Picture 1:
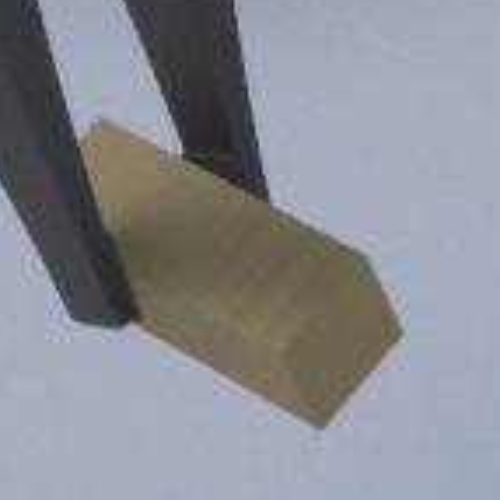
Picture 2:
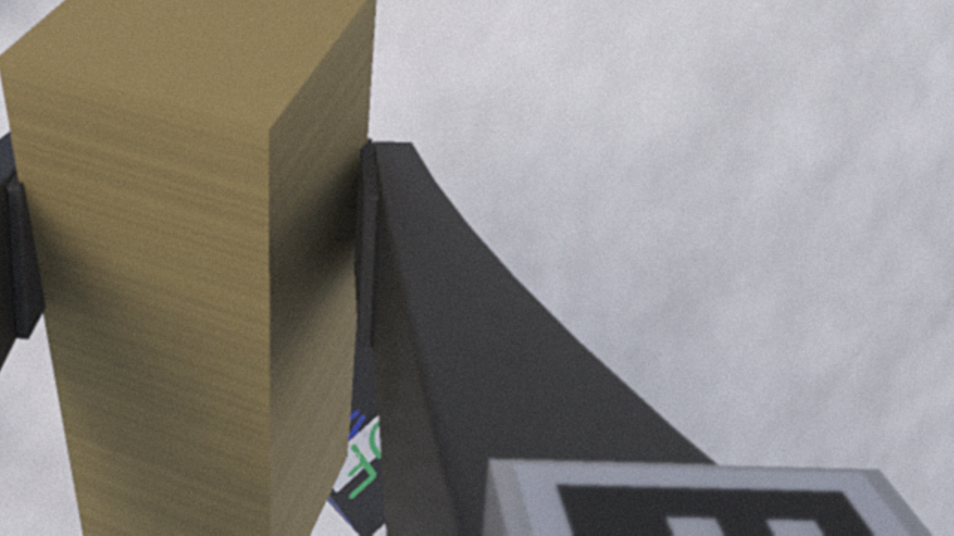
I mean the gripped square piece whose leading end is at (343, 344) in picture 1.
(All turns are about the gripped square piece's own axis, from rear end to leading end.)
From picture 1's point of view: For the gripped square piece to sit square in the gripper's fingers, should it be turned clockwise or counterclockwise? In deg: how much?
clockwise, 21°
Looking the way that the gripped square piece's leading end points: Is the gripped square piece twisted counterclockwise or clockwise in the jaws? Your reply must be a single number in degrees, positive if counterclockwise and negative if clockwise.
-21
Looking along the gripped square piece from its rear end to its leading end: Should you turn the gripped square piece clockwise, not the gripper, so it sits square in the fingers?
no
